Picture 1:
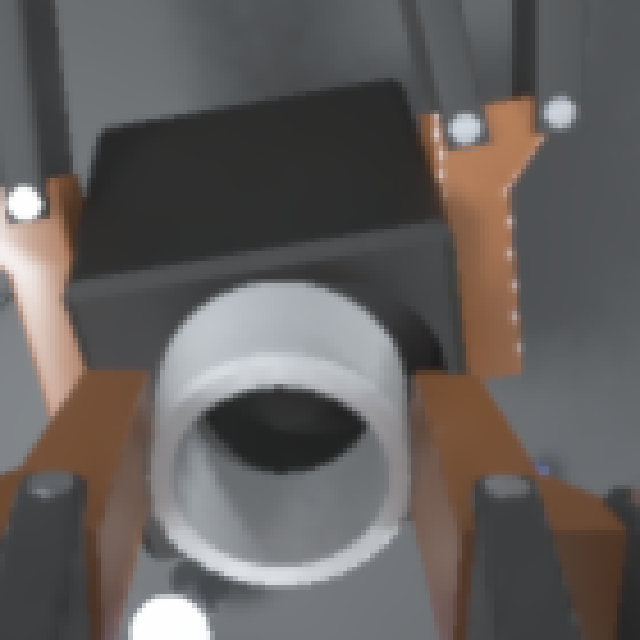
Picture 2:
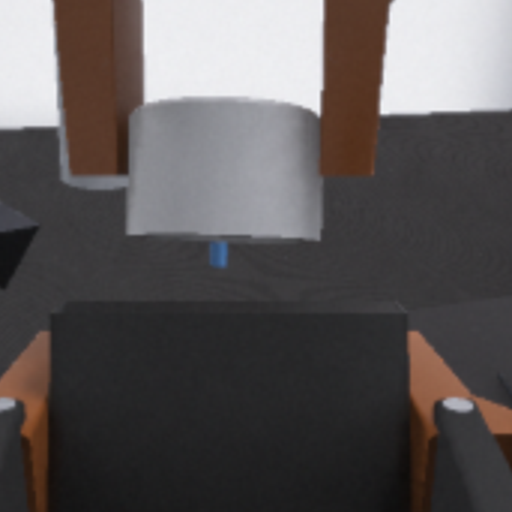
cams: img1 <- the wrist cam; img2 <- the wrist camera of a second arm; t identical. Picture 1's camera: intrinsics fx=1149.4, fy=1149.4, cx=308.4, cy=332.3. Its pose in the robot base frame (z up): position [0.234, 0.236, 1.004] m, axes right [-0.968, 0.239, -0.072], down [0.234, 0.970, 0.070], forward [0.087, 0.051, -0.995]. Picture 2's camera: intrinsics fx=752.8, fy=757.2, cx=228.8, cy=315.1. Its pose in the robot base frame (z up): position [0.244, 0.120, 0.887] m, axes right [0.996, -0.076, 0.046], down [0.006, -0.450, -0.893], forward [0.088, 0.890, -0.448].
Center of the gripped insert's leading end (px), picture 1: [281, 394]
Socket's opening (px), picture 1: [324, 388]
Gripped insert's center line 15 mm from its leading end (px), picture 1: [280, 448]
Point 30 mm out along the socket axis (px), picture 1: [339, 516]
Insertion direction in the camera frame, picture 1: [-0.06, -0.56, 0.83]
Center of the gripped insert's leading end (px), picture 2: [224, 239]
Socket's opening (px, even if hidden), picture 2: [195, 312]
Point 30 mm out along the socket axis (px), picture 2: [195, 164]
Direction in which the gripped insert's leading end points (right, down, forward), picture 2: [-0.03, 1.00, 0.06]
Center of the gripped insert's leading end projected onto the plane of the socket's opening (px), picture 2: [223, 308]
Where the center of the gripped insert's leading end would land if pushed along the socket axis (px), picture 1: [278, 344]

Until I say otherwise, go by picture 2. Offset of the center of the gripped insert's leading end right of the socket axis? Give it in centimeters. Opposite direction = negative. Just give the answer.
0.6

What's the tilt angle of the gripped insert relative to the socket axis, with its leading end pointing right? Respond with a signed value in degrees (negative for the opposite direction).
-1

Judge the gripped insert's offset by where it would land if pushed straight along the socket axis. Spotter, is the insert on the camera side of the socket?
Yes

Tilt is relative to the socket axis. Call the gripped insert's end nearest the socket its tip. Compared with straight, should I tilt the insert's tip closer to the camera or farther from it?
Closer to the camera.

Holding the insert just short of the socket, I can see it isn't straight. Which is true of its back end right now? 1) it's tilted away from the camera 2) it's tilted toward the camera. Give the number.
2

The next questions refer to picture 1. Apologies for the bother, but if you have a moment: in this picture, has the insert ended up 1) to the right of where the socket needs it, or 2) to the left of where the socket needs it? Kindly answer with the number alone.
2

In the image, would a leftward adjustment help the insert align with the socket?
No
